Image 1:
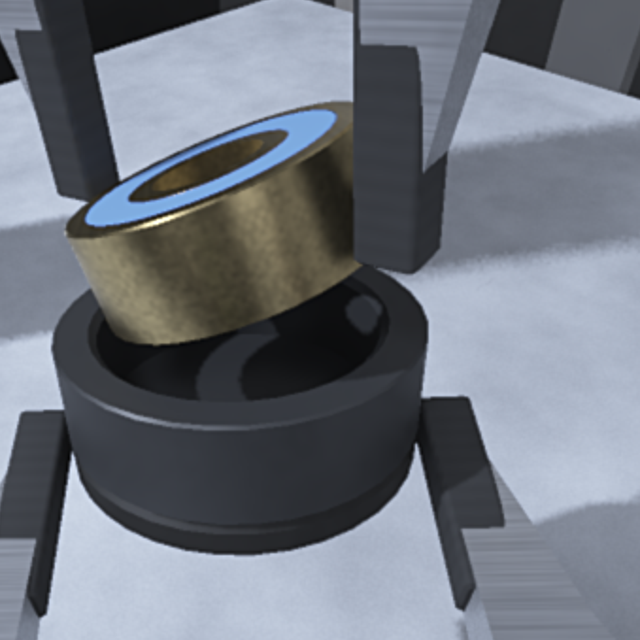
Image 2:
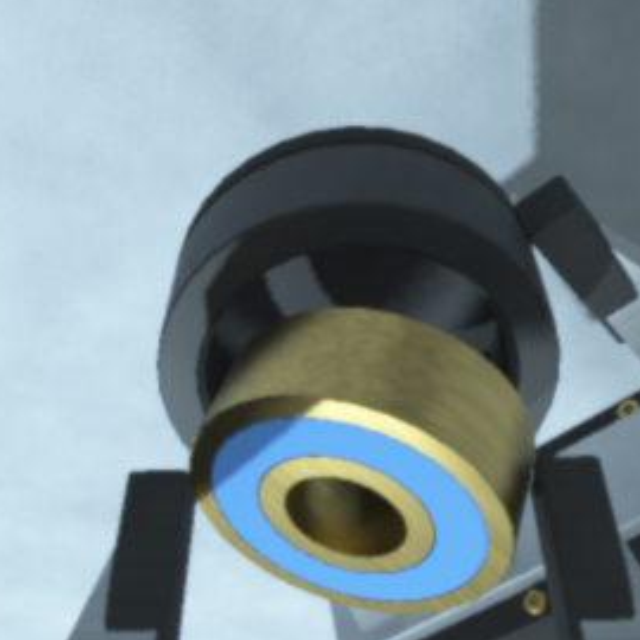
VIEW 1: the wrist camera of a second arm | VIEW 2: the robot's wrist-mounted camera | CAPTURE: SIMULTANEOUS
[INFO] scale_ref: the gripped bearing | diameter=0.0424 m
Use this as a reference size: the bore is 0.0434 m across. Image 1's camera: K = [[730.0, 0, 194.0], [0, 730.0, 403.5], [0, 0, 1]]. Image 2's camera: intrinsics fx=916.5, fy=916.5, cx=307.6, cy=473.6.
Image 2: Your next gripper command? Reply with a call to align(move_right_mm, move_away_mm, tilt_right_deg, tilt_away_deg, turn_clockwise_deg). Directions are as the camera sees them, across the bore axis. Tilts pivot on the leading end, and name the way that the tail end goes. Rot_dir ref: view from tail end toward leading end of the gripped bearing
align(-2.4, -0.5, 17, -7, 0)
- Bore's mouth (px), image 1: (236, 317)
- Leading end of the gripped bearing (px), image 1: (244, 266)
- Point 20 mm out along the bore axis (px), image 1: (229, 188)
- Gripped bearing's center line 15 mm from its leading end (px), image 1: (206, 166)
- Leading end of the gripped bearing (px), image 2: (376, 431)
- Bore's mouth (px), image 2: (357, 387)
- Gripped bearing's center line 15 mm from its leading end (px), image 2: (345, 517)
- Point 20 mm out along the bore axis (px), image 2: (360, 485)
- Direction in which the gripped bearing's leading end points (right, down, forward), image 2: [0.30, -0.75, 0.59]
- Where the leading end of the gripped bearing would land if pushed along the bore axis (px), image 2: (374, 389)
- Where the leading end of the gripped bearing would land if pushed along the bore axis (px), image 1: (246, 322)

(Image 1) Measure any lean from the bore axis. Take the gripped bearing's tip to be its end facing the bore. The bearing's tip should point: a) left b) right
a
